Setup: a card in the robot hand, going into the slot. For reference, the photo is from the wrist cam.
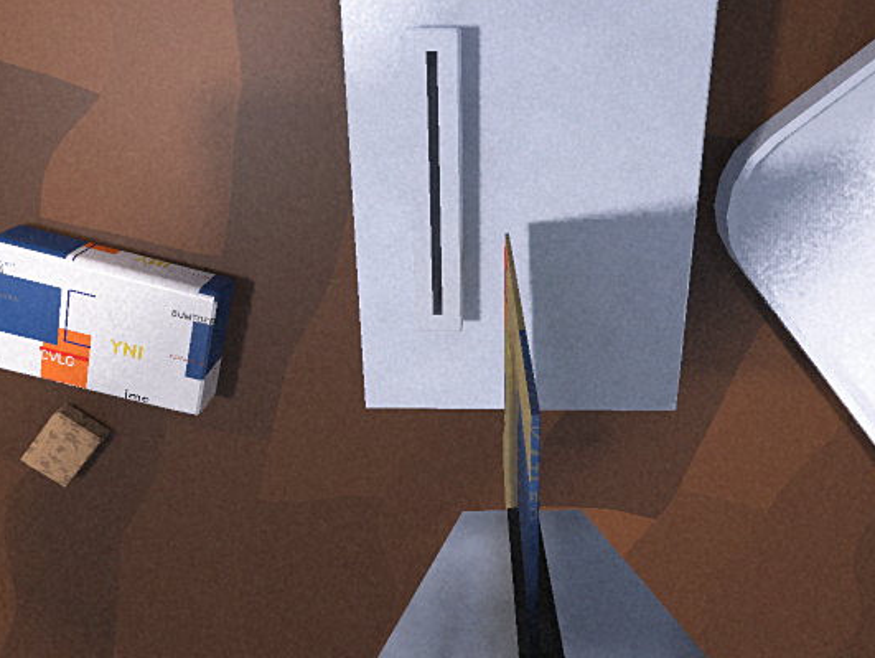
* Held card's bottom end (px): [506, 355]
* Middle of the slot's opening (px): [434, 191]
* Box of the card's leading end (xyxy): [503, 239, 508, 461]
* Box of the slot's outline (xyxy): [426, 52, 442, 313]
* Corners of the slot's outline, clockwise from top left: [426, 52], [437, 52], [442, 313], [432, 313]
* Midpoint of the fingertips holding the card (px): [521, 530]
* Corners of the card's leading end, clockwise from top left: [504, 239], [508, 239], [507, 461], [503, 461]
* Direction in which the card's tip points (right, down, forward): [-0.02, -0.24, 0.97]
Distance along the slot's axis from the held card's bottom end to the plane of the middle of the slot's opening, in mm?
Can't tell exactly when looking along the axis: about 1 to 16 mm. A look from the side would help.
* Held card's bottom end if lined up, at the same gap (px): [433, 195]
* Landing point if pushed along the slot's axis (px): [506, 347]
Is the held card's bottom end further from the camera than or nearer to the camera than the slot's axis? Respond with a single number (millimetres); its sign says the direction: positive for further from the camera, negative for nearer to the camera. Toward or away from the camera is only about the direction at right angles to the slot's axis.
+33
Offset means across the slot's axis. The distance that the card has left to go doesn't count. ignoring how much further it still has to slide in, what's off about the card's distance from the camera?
it's too far
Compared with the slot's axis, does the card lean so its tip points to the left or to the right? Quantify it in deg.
1 degree left
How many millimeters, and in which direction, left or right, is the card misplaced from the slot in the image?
19 mm, right
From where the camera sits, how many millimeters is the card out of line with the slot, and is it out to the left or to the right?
19 mm, to the right
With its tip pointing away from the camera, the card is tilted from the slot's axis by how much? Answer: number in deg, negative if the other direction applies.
+6
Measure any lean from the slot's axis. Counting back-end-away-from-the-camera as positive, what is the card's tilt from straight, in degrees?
-6 degrees
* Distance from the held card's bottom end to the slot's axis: 38 mm
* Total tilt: 6 degrees
